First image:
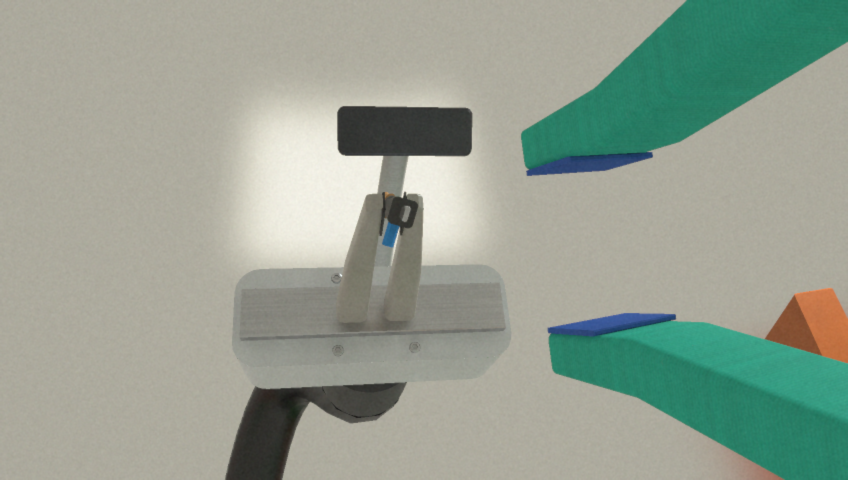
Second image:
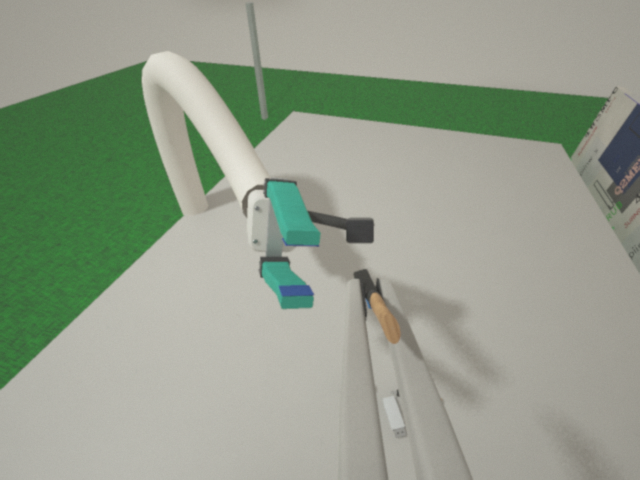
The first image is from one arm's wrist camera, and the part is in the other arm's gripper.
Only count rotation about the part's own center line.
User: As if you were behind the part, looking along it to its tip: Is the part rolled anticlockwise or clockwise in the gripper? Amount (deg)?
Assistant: 17° anticlockwise
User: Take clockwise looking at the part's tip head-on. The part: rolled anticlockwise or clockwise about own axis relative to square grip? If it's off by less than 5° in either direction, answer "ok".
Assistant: Clockwise
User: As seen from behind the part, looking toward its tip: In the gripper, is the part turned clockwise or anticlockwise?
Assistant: Anticlockwise
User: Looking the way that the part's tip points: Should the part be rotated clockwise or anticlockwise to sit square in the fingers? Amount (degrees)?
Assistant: 17° clockwise
